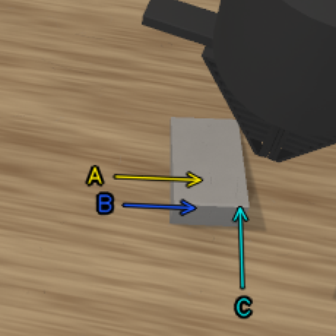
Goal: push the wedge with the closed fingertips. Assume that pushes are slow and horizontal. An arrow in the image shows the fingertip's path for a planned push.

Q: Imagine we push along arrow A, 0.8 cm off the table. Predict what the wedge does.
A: It slides along with almost no turn.
